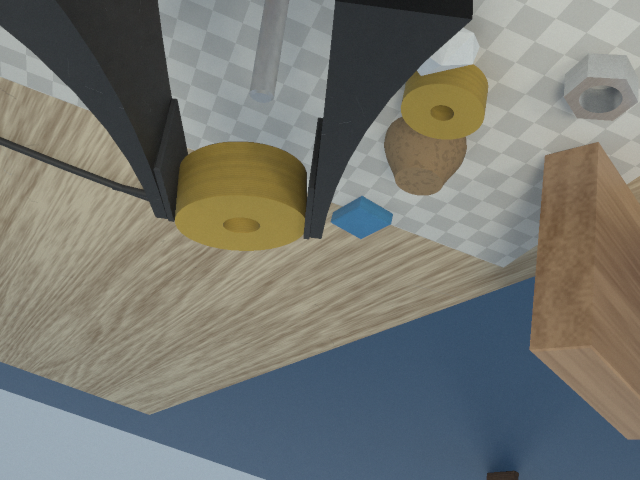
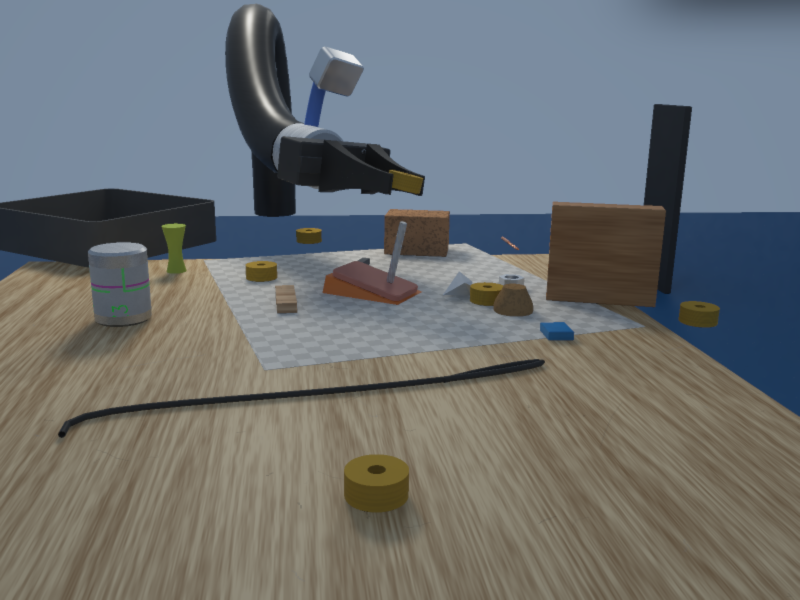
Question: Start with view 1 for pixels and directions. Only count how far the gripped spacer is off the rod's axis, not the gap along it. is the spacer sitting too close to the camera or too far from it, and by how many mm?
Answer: too close to the camera, 11 mm
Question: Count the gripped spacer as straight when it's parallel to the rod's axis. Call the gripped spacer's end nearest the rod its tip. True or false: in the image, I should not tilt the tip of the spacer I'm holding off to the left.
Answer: True
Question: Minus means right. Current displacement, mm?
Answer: 1 mm
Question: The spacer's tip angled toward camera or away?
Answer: away
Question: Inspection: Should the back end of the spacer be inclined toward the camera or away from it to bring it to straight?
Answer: The back end should be inclined 8° away from the camera.
